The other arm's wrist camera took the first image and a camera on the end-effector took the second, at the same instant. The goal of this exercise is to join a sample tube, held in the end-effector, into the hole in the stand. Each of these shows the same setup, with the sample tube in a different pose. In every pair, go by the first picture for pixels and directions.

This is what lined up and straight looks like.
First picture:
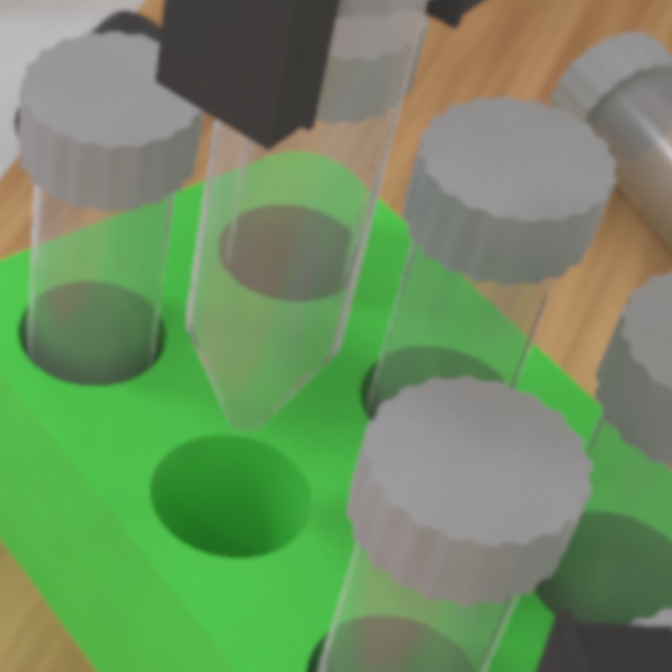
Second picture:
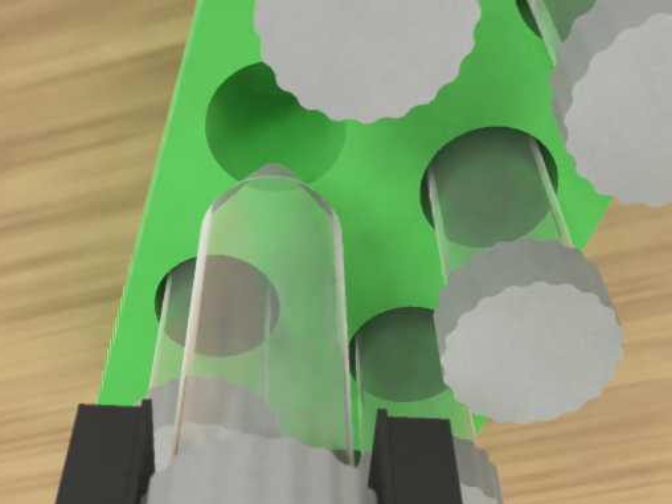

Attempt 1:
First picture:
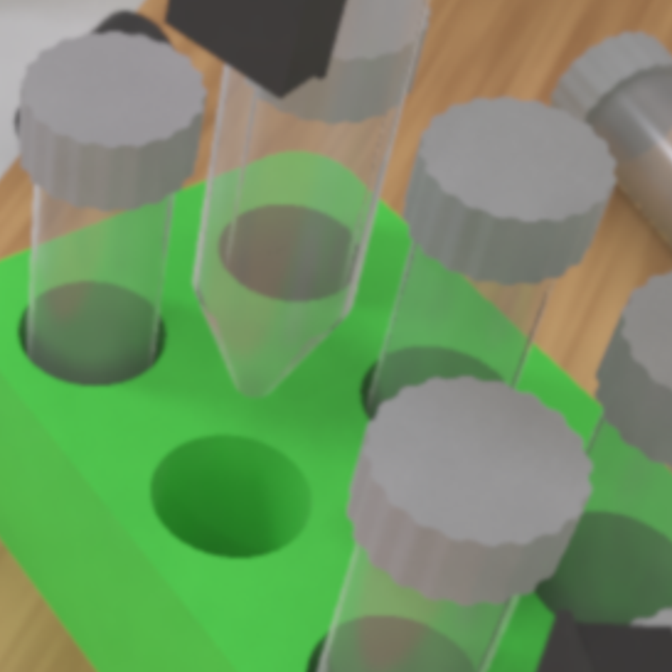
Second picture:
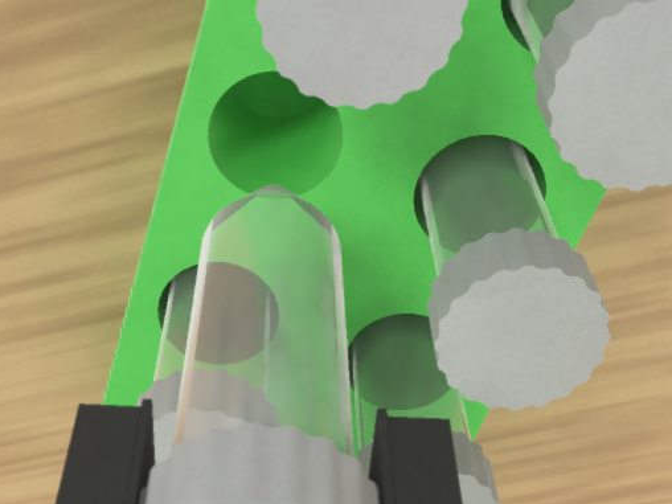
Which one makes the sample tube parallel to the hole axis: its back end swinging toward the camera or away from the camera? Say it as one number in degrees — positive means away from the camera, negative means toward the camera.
0
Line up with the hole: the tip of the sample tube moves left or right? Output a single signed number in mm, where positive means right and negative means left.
0
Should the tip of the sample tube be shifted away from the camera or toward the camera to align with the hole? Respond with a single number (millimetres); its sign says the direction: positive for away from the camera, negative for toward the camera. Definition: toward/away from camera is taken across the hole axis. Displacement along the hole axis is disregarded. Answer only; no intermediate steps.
0
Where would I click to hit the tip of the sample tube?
(253, 384)
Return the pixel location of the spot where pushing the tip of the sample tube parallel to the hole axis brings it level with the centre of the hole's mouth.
(231, 495)

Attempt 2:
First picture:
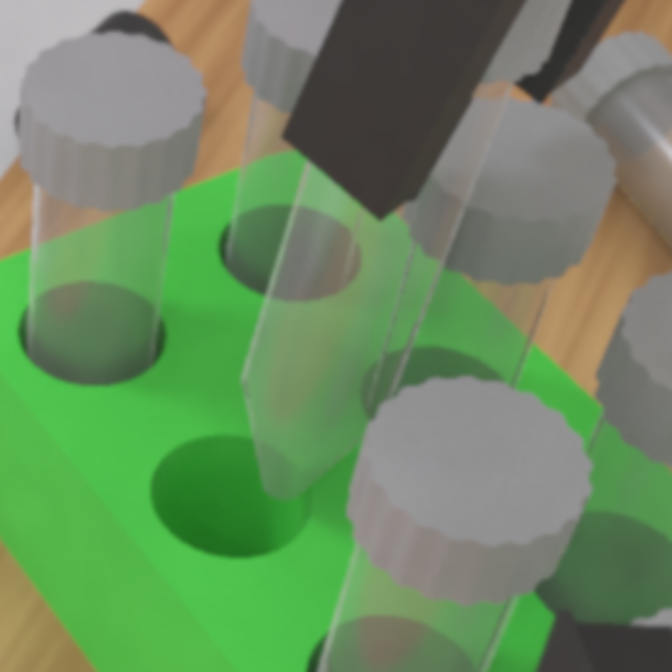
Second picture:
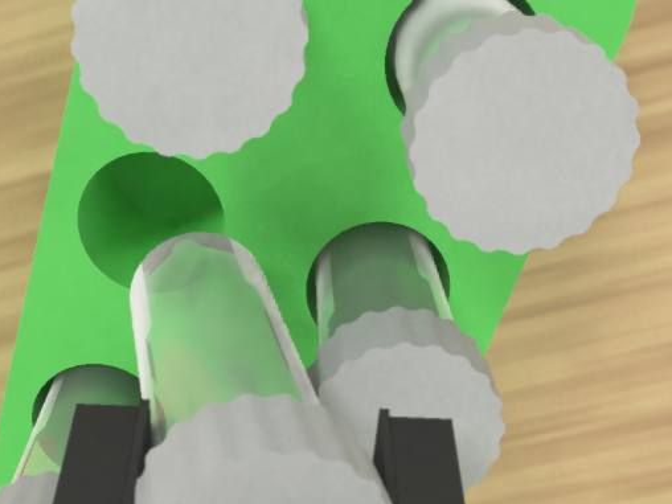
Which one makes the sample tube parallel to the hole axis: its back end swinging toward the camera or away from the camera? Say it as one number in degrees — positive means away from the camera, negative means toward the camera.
-9
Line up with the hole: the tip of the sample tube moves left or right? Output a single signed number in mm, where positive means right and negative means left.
-8
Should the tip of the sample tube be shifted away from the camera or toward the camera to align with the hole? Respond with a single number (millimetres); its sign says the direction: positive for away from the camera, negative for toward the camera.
-3
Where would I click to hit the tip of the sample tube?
(281, 488)
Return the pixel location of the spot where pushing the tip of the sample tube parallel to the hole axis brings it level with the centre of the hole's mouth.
(280, 491)

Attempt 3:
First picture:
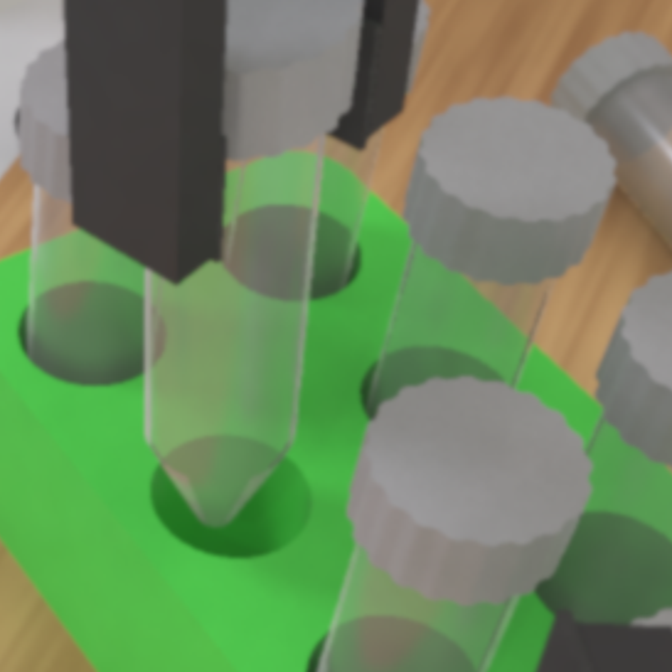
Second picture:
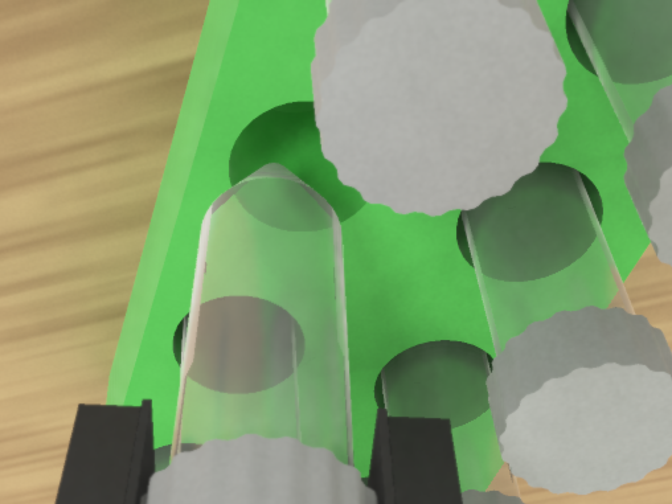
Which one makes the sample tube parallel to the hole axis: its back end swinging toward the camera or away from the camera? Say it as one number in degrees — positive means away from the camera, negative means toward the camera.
0
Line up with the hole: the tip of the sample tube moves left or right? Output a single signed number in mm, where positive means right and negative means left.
2
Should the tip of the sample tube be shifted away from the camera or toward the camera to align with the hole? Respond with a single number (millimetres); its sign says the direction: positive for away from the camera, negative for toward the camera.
5
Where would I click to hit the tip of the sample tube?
(215, 513)
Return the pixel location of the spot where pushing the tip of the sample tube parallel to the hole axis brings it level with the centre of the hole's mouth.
(214, 516)
